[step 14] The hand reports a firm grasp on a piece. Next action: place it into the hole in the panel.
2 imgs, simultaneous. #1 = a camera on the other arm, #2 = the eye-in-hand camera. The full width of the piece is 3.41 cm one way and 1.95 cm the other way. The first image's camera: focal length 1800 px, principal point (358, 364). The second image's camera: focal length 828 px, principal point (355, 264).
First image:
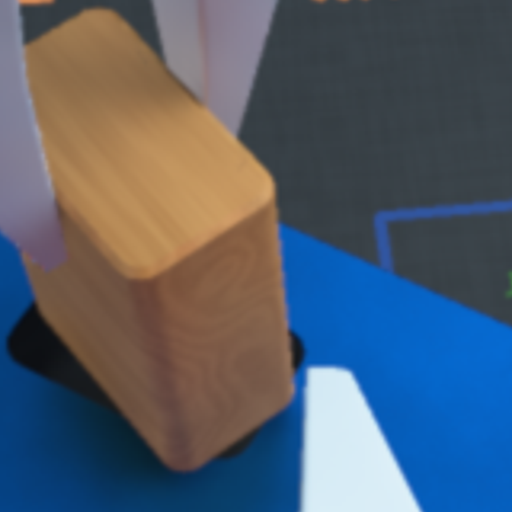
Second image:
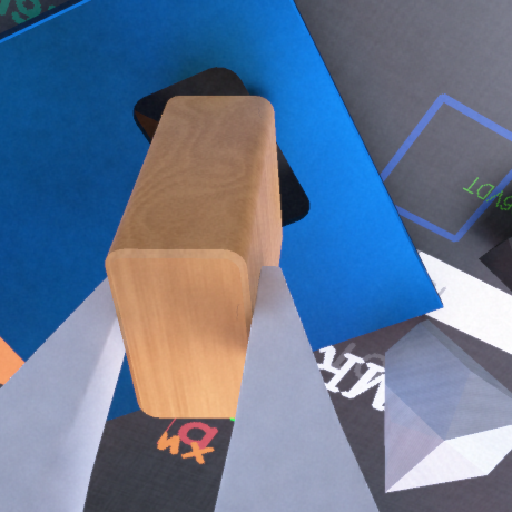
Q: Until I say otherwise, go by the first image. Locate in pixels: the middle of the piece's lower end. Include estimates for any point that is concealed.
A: (165, 349)
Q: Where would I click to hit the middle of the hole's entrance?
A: (155, 347)
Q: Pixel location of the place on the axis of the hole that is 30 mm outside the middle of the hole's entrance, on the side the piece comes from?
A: (133, 213)
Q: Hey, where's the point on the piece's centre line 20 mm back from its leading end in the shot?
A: (146, 265)
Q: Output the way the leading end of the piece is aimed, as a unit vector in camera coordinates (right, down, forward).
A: [0.02, 0.49, 0.87]
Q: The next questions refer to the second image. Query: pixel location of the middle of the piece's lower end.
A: (227, 174)
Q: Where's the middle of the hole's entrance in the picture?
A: (225, 162)
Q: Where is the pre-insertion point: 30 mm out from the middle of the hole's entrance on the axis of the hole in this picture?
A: (208, 259)
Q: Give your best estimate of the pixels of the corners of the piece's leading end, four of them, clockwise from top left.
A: (169, 97), (268, 98), (279, 242), (191, 242)
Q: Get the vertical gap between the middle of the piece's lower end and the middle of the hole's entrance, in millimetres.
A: 1.5
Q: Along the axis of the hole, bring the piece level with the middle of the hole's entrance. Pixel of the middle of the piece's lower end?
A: (228, 170)
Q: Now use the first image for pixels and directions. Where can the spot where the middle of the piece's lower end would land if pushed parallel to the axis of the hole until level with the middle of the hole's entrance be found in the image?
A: (165, 354)
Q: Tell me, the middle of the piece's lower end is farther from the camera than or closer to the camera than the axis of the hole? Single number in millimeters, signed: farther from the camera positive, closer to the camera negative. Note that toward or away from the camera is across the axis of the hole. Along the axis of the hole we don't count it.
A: -1.4
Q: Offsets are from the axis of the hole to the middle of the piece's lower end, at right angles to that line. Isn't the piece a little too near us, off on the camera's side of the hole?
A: Yes
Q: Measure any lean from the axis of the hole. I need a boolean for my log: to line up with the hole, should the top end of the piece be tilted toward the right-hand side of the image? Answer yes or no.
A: yes
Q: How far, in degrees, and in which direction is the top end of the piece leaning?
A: 2° to the left
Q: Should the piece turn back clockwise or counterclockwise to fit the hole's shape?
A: counterclockwise
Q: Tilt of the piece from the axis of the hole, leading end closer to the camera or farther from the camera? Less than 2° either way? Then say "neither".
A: neither
